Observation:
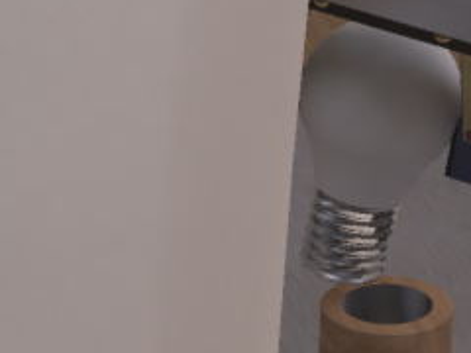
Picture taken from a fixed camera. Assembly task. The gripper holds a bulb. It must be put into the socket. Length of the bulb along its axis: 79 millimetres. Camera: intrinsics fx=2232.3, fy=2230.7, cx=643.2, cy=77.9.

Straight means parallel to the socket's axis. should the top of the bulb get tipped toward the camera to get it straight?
no
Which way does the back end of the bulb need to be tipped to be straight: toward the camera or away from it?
The back end needs to be tipped away from the camera.
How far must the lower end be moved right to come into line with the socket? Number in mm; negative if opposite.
+14.1
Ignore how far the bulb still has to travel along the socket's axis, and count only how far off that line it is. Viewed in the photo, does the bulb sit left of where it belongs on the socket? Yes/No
Yes
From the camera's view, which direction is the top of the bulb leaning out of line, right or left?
Right
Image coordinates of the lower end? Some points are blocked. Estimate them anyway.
(340,265)
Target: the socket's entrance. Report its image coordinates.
(387,303)
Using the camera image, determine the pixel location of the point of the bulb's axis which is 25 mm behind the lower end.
(358,191)
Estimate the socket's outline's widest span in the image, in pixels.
92
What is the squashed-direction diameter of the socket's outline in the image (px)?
41
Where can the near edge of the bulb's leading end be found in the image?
(339,283)
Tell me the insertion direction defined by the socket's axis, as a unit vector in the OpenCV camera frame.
[-0.07, 0.94, 0.35]
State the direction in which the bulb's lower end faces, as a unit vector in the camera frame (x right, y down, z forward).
[-0.26, 0.90, 0.34]
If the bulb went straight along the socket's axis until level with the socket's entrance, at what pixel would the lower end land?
(339,299)
